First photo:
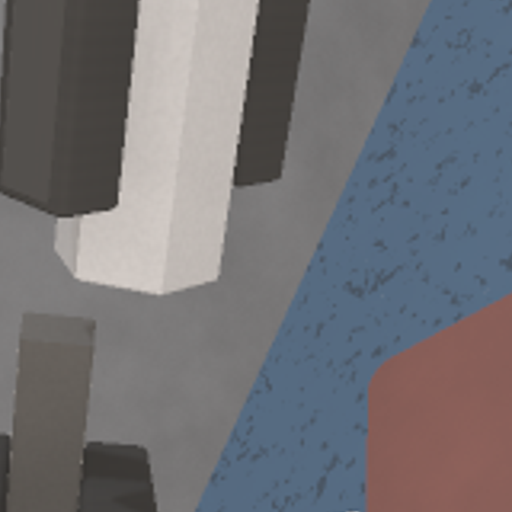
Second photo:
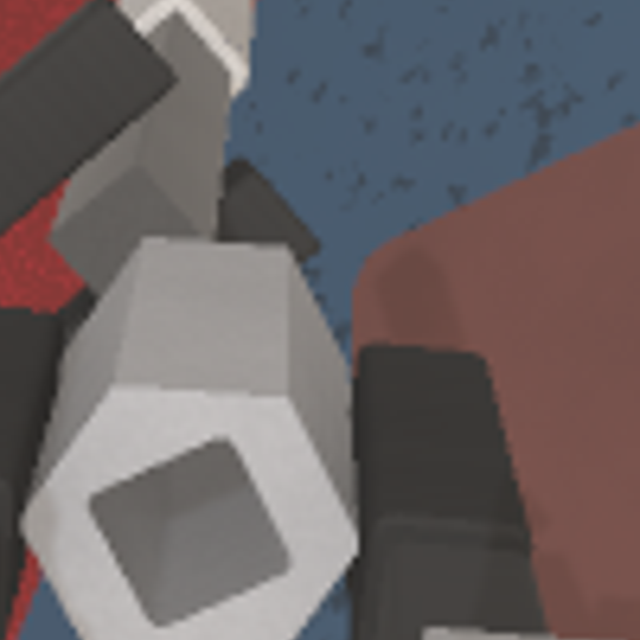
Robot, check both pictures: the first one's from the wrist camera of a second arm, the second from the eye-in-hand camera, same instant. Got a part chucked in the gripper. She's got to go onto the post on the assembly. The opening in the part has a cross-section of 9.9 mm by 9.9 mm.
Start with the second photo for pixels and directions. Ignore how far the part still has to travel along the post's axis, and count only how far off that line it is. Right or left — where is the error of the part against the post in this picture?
Right
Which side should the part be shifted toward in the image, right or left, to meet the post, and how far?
Left, 7.2 mm
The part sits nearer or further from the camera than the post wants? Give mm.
Further, 5.3 mm.
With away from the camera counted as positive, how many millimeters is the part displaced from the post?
5.3 mm
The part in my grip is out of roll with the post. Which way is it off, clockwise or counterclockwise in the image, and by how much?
Clockwise, by 14°.
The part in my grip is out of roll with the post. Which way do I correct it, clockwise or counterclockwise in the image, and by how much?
Counterclockwise, by 14°.
